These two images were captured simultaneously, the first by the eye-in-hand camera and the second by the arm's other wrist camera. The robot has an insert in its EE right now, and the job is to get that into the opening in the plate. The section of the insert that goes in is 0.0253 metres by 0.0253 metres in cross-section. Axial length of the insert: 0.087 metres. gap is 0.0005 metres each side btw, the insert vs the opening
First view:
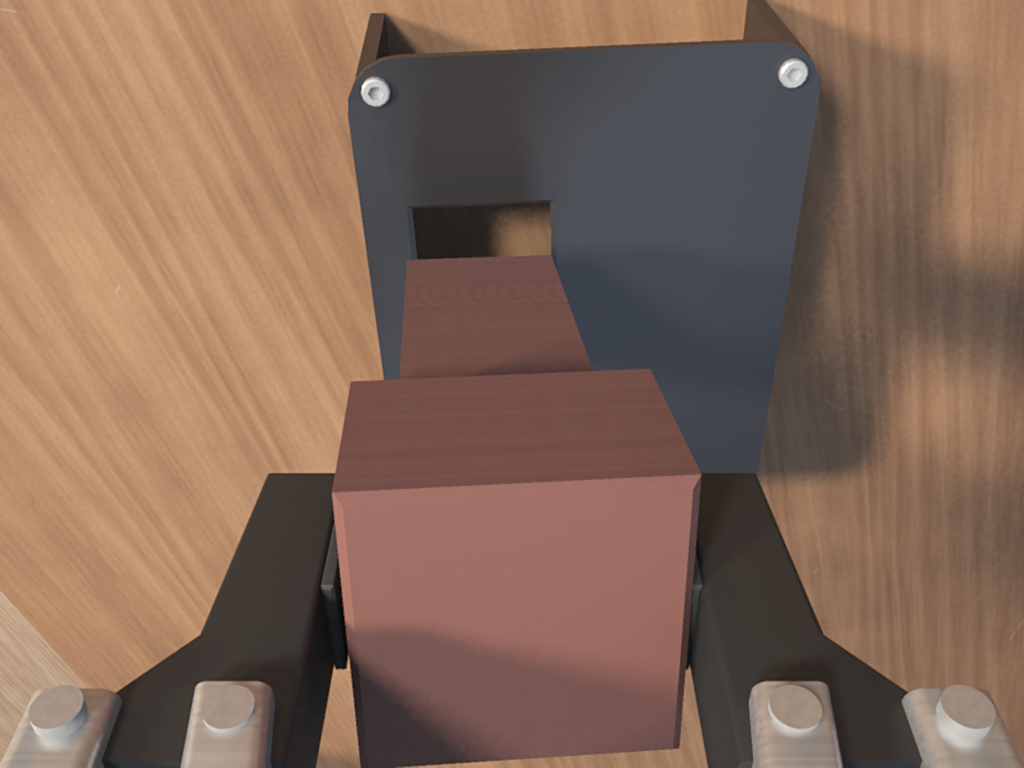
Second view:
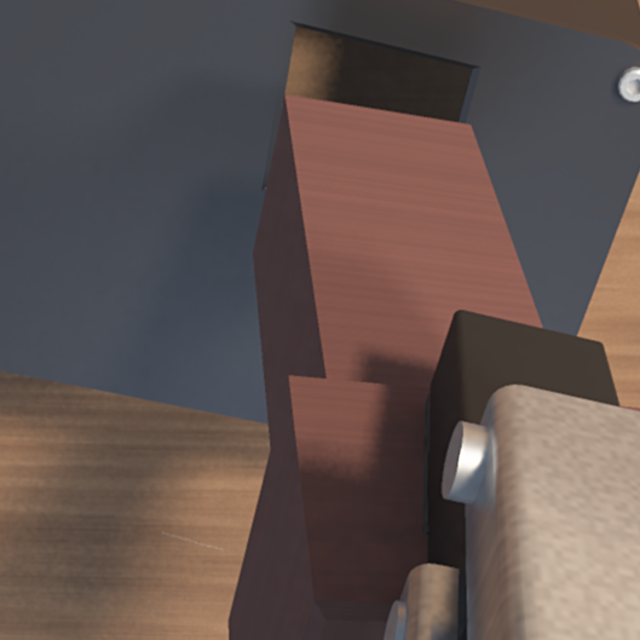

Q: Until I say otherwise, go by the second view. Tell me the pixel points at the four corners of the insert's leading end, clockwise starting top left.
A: [289, 97], [462, 125], [418, 265], [258, 246]

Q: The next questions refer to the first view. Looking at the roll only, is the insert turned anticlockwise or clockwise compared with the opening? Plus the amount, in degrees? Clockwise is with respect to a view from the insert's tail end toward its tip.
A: Clockwise, 2°

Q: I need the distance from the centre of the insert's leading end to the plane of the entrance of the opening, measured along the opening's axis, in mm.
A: 19.6 mm

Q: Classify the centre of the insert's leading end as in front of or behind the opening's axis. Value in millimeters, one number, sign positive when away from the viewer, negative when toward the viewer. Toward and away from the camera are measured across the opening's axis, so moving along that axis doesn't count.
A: -0.1

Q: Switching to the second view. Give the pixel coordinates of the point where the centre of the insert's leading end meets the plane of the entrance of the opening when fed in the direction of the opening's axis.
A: [369, 125]

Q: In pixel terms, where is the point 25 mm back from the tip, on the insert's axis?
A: [381, 298]

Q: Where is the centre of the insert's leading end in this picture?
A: [358, 187]

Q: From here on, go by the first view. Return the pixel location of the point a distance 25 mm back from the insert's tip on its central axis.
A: [488, 380]

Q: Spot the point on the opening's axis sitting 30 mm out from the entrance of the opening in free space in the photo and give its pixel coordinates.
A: [488, 356]

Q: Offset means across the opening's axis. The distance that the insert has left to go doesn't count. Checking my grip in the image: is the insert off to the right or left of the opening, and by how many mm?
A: Left, 1.1 mm

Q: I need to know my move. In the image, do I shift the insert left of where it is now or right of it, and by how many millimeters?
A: Right of it, 1.1 mm

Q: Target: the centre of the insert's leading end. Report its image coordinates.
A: [480, 322]

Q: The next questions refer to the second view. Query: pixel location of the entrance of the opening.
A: [367, 131]

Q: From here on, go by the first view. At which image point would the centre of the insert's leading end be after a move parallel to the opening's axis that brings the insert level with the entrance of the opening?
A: [479, 267]

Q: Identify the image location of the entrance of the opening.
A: [484, 267]

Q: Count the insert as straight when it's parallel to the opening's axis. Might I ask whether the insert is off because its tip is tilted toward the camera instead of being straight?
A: No

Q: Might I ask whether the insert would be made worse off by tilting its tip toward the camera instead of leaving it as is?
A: No

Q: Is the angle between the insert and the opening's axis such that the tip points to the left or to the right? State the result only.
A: Left

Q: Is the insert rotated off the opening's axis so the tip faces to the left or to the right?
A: Left

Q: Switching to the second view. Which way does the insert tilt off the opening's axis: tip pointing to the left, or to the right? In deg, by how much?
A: Left, 12°

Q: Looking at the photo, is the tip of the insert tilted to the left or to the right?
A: To the left.
